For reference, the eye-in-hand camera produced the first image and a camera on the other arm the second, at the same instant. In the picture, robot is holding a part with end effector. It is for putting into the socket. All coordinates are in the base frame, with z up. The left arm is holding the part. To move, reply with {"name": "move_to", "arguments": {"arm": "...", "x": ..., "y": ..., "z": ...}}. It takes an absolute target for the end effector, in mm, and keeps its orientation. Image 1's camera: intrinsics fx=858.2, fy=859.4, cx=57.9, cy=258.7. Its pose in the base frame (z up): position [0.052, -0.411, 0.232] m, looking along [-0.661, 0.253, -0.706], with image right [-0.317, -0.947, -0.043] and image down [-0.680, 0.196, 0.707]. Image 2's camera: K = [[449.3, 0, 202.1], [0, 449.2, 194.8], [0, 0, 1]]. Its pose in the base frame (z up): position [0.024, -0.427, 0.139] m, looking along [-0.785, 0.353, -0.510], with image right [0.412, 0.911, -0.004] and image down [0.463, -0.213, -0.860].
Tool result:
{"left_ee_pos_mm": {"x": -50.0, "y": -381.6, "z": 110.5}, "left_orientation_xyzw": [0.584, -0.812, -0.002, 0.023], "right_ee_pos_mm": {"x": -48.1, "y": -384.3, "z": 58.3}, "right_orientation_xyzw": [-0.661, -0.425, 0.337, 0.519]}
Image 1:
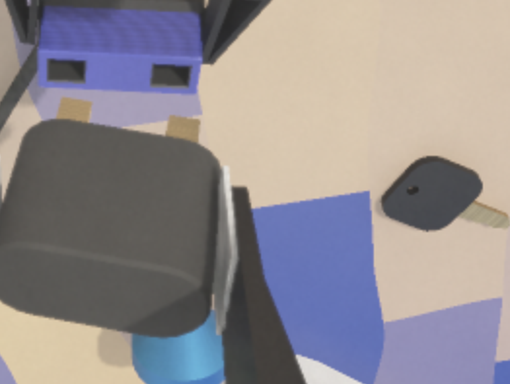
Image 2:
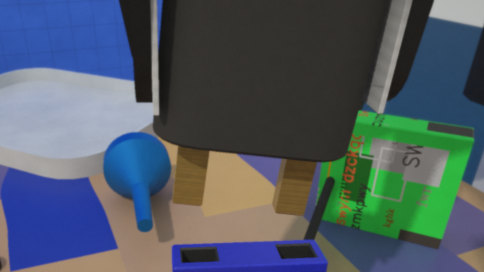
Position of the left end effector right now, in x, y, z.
{"x": -50.0, "y": -381.6, "z": 110.5}

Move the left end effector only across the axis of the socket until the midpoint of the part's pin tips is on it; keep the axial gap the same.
{"name": "move_to", "arguments": {"arm": "left", "x": -47.8, "y": -379.5, "z": 110.6}}

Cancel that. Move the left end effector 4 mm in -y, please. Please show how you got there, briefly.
Now at {"x": -50.0, "y": -381.6, "z": 110.5}
Move by {"x": 0.0, "y": -4.0, "z": 0.0}
x: -50.0 + 0.0 = -50.0
y: -381.6 - 4.0 = -385.6
z: 110.5 + 0.0 = 110.5
Answer: {"name": "move_to", "arguments": {"arm": "left", "x": -50.0, "y": -385.6, "z": 110.5}}
